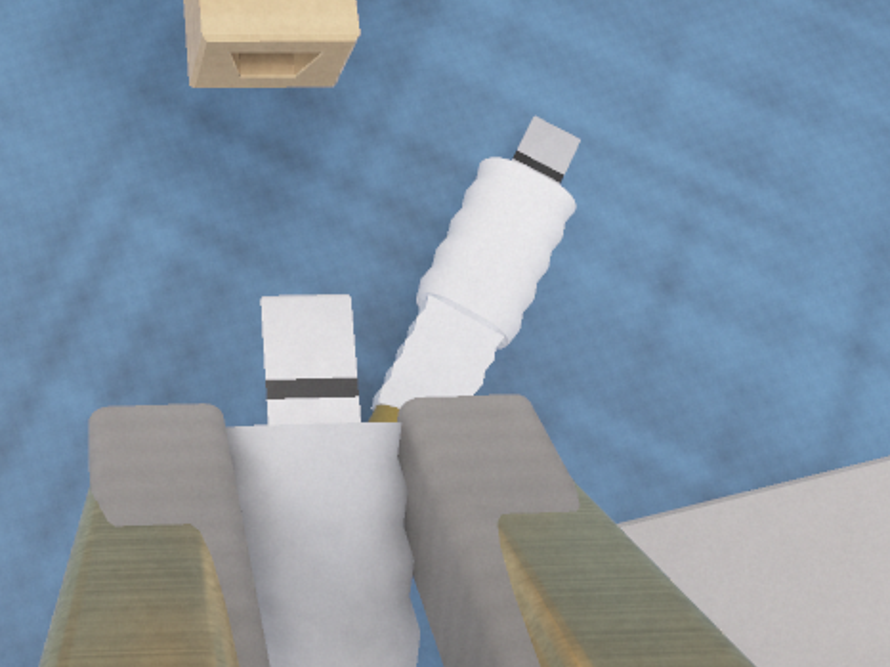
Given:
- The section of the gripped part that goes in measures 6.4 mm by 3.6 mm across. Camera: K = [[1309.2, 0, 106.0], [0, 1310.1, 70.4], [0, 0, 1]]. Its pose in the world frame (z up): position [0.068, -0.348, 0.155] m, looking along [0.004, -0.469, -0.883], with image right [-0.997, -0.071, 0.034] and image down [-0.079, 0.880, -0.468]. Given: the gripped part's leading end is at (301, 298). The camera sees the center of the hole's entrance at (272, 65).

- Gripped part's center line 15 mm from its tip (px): (316, 516)
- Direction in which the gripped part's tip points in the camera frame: [-0.03, -0.96, 0.29]
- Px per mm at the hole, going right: 12.5
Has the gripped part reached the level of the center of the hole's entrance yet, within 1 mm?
No
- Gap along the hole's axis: 2.0 cm
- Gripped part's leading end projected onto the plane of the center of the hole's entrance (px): (277, 53)
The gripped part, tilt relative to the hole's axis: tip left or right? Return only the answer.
Right
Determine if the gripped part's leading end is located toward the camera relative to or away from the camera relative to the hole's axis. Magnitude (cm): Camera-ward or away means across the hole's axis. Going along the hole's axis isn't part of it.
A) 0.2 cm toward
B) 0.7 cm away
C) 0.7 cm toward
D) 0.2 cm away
A
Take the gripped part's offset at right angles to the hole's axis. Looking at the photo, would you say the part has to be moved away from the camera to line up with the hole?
Yes
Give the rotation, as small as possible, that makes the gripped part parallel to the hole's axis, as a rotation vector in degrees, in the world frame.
[9, 1, 0]
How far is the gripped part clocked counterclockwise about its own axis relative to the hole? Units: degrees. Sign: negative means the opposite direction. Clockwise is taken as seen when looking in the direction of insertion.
2
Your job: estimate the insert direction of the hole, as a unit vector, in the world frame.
[0.10, -0.99, 0.03]
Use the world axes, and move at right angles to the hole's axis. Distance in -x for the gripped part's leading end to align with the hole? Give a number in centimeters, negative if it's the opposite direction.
0.0
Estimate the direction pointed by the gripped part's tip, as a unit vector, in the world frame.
[0.10, -0.98, 0.19]
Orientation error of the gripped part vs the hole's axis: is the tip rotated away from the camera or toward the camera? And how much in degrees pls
Toward, 9°
